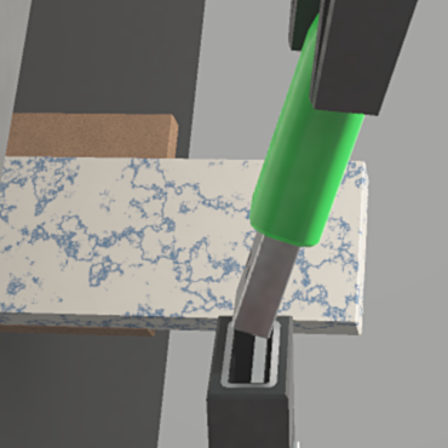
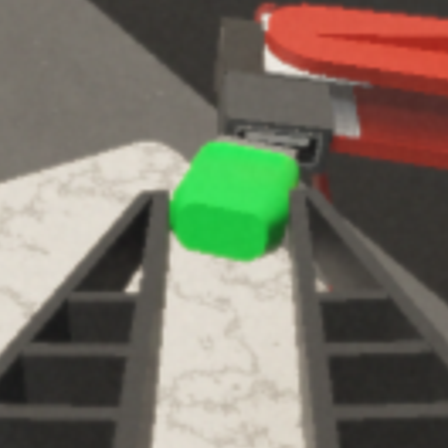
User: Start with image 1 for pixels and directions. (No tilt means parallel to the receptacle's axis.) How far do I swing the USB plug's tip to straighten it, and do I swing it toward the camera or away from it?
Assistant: 10°, away from the camera
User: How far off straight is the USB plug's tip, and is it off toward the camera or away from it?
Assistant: 10°, toward the camera
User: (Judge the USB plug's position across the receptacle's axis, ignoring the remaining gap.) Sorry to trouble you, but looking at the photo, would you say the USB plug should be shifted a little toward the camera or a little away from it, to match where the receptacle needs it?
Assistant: toward
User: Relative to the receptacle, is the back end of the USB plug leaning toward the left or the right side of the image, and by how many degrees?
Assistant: Toward the right side, 20 degrees
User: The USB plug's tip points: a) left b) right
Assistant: a
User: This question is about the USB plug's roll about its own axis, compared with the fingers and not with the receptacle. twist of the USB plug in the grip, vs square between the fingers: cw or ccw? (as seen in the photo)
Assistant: cw
